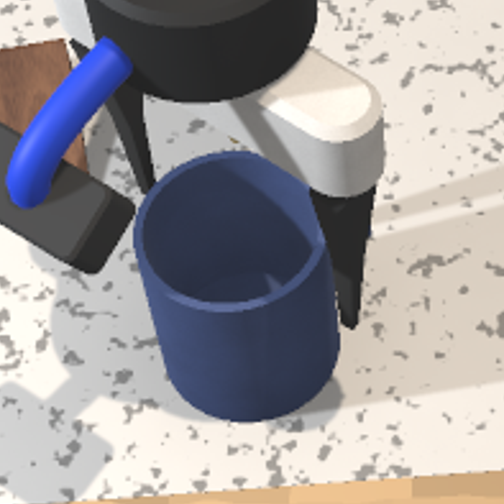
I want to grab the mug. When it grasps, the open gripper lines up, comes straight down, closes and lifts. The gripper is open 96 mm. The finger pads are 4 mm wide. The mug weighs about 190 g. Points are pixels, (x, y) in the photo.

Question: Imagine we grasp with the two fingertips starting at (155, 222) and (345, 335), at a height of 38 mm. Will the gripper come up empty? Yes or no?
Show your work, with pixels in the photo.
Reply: Way in: clear.
The fingers overlap it by 47 mm from their tips.
Width at the pads: 71 mm
Once gripped, the pads press on it about 10° from head-on.
Weight: about 190 g
Center of mass: (254, 288), 3 mm horizontally from the middle of where it's gripped
The pads can hold that.
Answer: No
